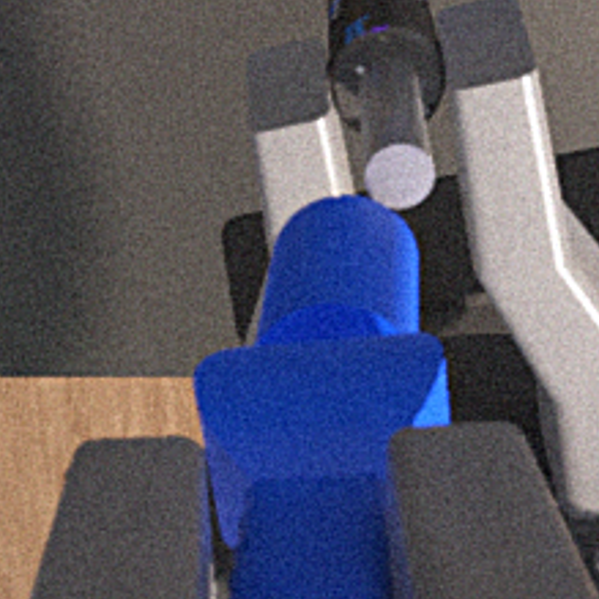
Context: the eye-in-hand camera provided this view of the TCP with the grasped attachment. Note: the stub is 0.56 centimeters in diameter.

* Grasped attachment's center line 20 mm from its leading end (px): [332, 382]
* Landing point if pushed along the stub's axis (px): [344, 251]
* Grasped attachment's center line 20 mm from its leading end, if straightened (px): [349, 381]

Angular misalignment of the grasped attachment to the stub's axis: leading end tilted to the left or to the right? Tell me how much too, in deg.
3.5° right
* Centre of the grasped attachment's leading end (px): [344, 259]
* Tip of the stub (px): [399, 177]

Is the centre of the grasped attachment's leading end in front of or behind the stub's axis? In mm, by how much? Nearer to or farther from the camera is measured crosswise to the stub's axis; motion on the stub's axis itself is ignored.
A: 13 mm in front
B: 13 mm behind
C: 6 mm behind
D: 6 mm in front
C

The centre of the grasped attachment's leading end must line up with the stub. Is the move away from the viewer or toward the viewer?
Toward
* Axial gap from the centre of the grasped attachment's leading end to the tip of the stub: 2 mm
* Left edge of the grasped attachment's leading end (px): [273, 264]
